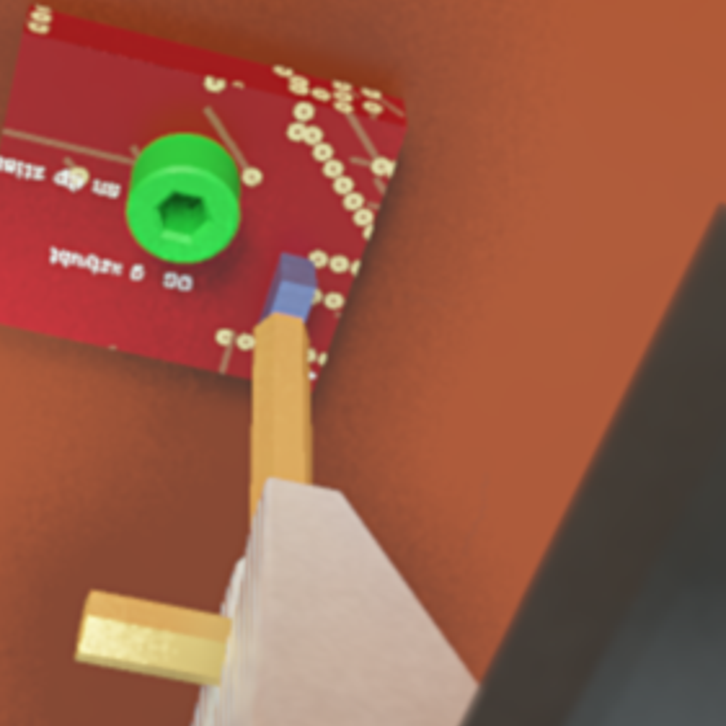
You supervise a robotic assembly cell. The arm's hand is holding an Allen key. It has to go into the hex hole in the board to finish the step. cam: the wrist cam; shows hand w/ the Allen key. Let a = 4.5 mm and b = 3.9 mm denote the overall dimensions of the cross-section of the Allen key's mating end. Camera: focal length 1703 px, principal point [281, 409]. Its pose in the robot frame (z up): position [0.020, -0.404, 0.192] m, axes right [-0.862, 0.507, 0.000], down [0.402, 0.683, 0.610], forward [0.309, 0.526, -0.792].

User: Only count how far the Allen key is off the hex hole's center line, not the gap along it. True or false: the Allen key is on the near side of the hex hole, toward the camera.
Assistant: True
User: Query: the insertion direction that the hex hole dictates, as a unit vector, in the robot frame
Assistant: [0.00, 0.00, -1.00]
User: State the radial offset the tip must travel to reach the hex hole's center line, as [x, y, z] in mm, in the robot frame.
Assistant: [9.7, -1.7, 0.0]
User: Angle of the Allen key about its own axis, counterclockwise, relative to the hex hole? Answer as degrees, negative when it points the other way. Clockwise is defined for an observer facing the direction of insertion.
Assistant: 0.0
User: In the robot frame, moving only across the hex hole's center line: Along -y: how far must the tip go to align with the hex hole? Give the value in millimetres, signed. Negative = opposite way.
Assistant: 1.7
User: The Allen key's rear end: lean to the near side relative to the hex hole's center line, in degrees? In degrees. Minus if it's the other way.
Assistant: 0.0
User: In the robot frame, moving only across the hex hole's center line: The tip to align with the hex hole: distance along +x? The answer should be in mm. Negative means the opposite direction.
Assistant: 9.7
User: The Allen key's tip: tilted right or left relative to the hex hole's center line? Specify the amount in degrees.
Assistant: 0.0 deg
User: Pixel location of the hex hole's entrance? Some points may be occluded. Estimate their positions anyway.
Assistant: [182, 217]
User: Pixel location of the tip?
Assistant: [281, 332]
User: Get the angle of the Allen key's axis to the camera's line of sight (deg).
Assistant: 35.0 deg
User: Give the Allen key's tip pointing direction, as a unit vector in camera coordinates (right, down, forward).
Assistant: [0.00, -0.61, 0.79]
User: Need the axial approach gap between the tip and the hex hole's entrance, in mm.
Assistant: 23.5 mm
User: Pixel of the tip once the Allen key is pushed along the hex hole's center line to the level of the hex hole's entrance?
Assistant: [281, 185]
